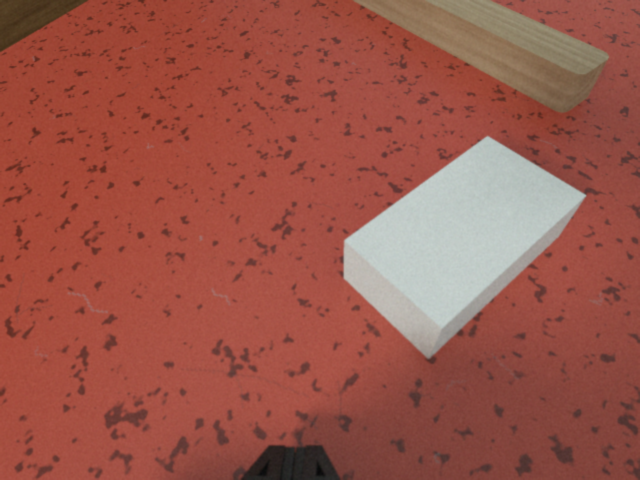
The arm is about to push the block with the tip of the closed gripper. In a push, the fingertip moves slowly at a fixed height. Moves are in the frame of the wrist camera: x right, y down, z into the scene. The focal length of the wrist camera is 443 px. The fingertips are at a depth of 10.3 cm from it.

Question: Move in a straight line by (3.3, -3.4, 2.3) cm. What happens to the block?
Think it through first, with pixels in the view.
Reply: The push goes from (296, 465) to (416, 302).
In the view, it goes mostly up.
The center of mass is at (460, 238). Projected to the push's height, it's at (457, 245).
The push's line passes through the center of mass.
Pushing up, through the center of mass, slides it with almost no turn.
Answer: It slides along with almost no turn.
